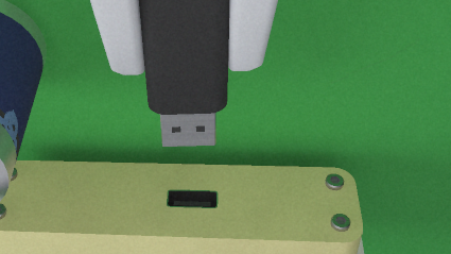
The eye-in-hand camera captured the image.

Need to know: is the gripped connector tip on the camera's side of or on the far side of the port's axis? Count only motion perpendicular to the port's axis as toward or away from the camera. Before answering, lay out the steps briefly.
Tip at (188, 139), port at (192, 198)
Gap along the axis ≈ 28.1 mm
Pushed straight in, it lands at (191, 213)
Its miss has a component of 15.0 px towards the camera
Scale that way ≈ 3.13 px/mm
Offset = 15.0 / 3.13 = 4.8 mm
Answer: camera's side

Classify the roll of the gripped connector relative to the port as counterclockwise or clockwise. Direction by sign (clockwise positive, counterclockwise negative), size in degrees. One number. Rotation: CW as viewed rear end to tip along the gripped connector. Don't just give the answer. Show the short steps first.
Across its tip, its midline runs from (162, 140) to (215, 138)
Matched to the port, that would run from (162, 138) to (215, 139)
So it's rolled about 4° counterclockwise
Answer: -4
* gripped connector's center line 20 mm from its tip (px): (186, 73)
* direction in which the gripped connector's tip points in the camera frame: [0.07, 0.72, 0.69]
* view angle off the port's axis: 38 degrees
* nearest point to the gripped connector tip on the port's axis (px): (190, 124)
